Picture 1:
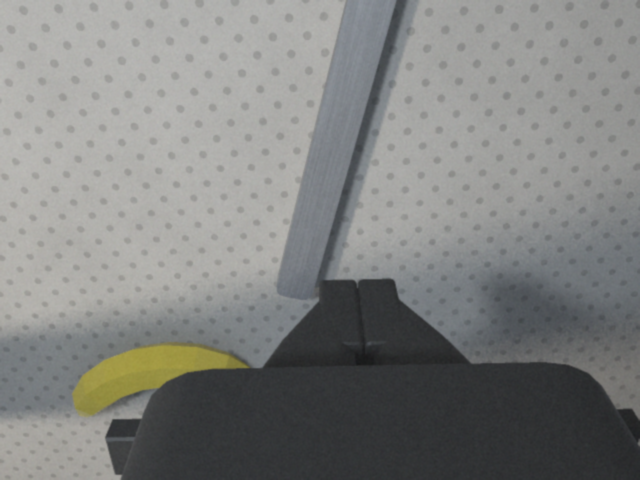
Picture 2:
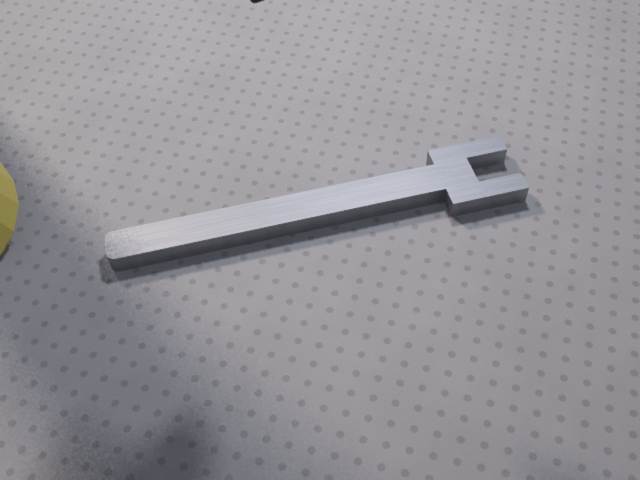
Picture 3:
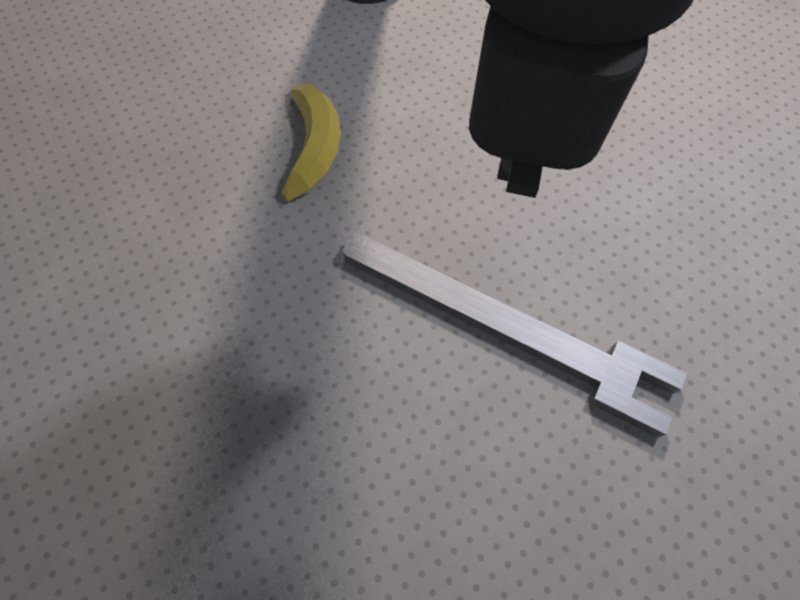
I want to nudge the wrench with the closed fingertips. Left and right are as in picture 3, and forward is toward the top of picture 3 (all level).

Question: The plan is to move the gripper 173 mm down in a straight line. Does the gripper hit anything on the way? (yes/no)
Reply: yes
